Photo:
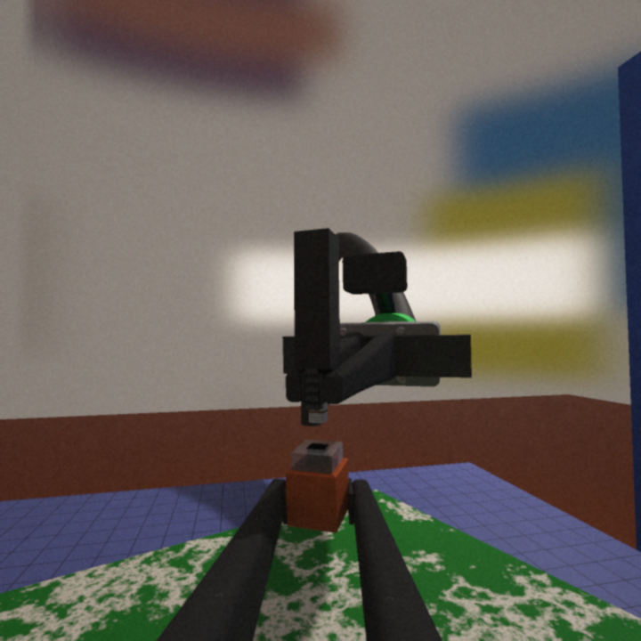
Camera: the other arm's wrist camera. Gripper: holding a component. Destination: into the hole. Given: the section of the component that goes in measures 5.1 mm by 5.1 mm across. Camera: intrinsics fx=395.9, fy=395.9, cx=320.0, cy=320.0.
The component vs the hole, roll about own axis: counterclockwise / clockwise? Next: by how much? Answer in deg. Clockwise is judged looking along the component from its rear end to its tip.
Can't tell exactly from this view: somewhere between 24.0° clockwise and 8.0° counterclockwise. A closer look or another angle would help.

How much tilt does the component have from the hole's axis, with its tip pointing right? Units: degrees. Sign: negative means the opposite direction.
-1.0

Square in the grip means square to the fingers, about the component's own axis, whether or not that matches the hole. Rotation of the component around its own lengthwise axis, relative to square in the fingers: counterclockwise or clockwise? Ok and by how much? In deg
Hard to tell from this view: somewhere between 7.0° clockwise and 24.0° counterclockwise. I'd look again from closer, or from another side.

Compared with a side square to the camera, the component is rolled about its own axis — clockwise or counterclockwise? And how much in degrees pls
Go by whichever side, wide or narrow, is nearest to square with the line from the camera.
Hard to tell from this view: probably between 24.0° clockwise and 8.0° counterclockwise. I'd look again from closer, or from another side.

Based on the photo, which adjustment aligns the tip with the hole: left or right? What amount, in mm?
left, 0.5 mm

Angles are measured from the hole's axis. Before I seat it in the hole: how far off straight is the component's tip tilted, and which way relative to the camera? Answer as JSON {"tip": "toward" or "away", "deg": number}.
{"tip": "toward", "deg": 4.0}
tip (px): (318, 421)
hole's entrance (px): (317, 446)
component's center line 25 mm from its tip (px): (317, 347)
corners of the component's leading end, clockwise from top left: (308, 422), (313, 419), (327, 420), (323, 423)
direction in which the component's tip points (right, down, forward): [0.01, 1.00, -0.06]
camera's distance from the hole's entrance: 13.9 cm
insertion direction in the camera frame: [0.02, 1.00, 0.01]

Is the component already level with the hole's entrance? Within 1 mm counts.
no
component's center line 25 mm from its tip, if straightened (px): (316, 347)
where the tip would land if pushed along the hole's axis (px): (319, 444)
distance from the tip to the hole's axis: 1.6 mm
